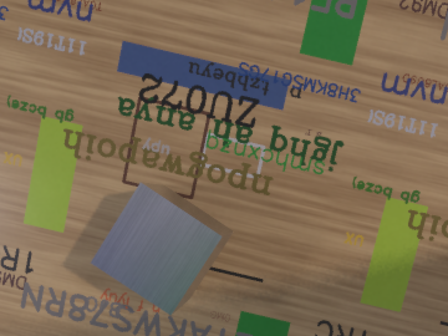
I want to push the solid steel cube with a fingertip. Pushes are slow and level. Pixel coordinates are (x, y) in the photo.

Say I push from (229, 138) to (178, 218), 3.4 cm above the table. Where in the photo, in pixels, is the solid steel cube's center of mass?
(167, 246)

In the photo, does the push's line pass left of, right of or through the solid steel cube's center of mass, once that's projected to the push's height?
Through it

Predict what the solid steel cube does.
It slides along with almost no turn.
